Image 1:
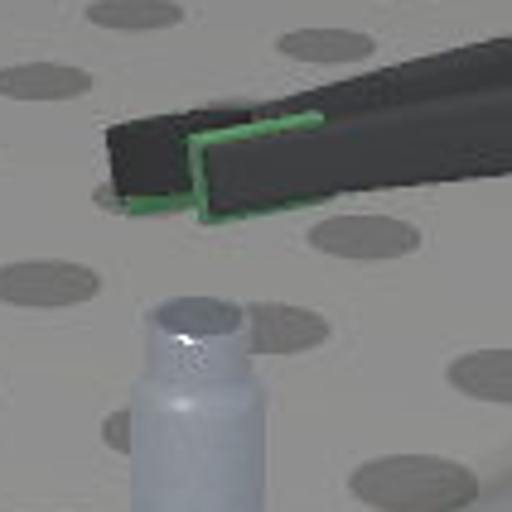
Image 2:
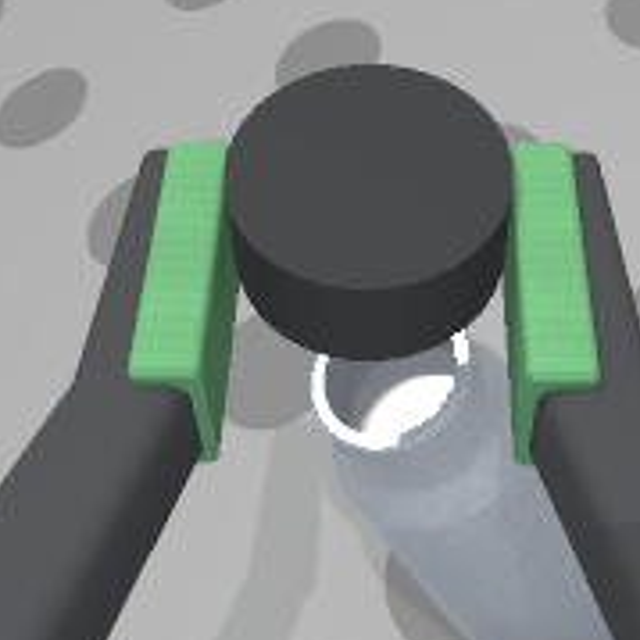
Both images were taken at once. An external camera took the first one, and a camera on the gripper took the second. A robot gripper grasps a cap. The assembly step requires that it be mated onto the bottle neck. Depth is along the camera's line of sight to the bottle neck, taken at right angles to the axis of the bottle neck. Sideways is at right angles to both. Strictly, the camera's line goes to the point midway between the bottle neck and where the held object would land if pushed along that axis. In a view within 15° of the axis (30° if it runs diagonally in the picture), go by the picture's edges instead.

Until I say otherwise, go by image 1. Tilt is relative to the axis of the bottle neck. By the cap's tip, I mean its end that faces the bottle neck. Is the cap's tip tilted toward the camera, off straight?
Yes.
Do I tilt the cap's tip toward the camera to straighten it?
No.
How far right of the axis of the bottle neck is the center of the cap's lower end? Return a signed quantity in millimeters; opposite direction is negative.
-2.4
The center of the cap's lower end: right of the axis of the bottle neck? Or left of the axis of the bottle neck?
left
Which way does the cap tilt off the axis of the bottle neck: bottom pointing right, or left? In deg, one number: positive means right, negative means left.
8.7
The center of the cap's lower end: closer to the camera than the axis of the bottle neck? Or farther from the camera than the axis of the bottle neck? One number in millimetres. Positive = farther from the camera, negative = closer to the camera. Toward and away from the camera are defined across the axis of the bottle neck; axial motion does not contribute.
5.4
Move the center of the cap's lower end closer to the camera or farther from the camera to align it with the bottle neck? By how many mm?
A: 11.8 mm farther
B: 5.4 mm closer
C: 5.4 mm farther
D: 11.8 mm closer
B
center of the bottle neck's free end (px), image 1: (199, 317)
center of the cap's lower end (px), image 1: (186, 184)
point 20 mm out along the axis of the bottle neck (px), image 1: (200, 212)
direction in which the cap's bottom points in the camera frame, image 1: [0.14, 0.96, 0.24]
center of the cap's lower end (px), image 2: (370, 243)
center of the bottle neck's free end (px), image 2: (389, 369)
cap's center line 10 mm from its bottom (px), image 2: (368, 176)
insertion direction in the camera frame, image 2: [0.32, 0.66, 0.68]
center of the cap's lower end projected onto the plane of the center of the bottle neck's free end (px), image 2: (441, 362)
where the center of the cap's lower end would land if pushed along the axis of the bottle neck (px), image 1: (185, 304)
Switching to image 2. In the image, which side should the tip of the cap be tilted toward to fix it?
Right
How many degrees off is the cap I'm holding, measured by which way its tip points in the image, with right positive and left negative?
-16.6°
